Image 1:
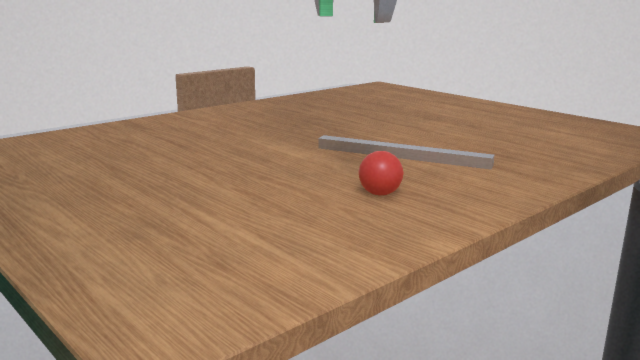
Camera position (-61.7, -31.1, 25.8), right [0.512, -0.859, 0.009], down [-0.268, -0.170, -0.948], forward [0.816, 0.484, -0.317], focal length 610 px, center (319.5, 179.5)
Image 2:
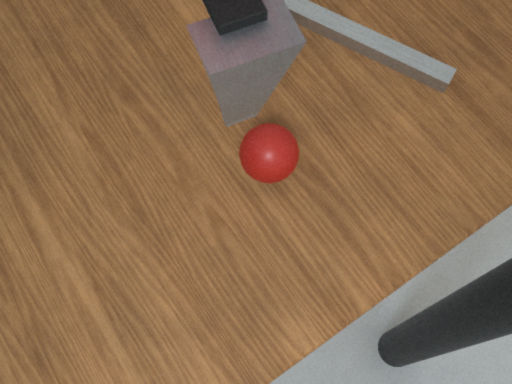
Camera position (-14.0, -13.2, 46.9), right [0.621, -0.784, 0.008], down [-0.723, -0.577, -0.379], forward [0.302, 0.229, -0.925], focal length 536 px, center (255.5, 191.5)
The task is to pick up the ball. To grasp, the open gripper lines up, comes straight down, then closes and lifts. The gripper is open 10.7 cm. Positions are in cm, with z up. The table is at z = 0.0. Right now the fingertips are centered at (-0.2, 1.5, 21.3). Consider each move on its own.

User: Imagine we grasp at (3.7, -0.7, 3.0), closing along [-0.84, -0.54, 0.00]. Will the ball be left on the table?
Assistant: No.

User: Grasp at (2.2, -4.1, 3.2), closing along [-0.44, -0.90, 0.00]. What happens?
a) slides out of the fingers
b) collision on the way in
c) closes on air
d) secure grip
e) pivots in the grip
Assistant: b

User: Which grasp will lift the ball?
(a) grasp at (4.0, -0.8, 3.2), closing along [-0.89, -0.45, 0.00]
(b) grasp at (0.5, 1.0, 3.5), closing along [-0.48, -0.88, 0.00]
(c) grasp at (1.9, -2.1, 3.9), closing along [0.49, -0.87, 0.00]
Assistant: (a)

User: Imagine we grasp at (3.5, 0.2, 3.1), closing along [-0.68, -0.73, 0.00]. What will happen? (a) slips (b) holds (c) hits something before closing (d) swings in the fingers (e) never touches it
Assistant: b
